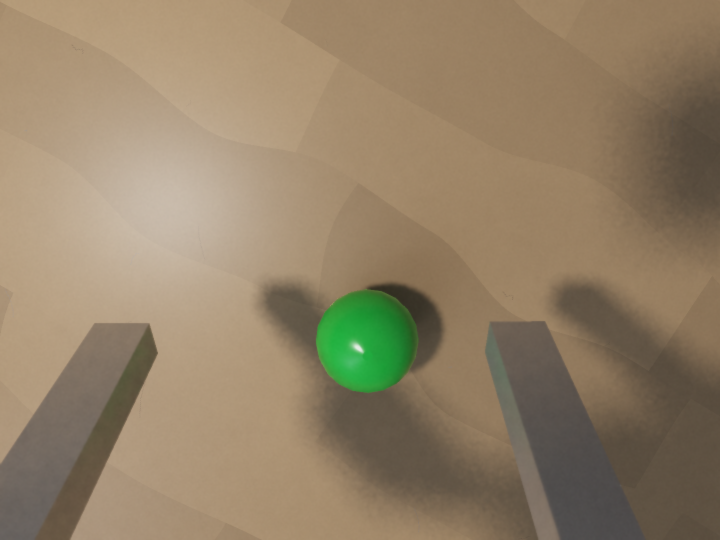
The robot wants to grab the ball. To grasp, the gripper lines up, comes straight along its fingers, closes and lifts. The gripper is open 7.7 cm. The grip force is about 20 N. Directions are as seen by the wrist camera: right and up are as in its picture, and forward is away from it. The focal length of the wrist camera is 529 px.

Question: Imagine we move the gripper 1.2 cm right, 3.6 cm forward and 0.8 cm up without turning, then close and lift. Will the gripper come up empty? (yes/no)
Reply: yes

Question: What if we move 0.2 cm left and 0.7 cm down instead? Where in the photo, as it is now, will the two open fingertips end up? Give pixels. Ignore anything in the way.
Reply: (145, 367) and (478, 366)

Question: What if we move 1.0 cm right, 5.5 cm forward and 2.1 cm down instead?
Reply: (249, 379) and (478, 379)
